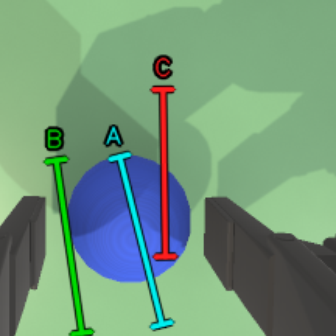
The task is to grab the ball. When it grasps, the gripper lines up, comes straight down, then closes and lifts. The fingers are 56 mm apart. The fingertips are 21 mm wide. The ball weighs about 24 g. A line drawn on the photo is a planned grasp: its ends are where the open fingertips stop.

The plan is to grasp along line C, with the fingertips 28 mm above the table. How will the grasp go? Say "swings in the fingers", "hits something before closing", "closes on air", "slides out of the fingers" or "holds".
hits something before closing
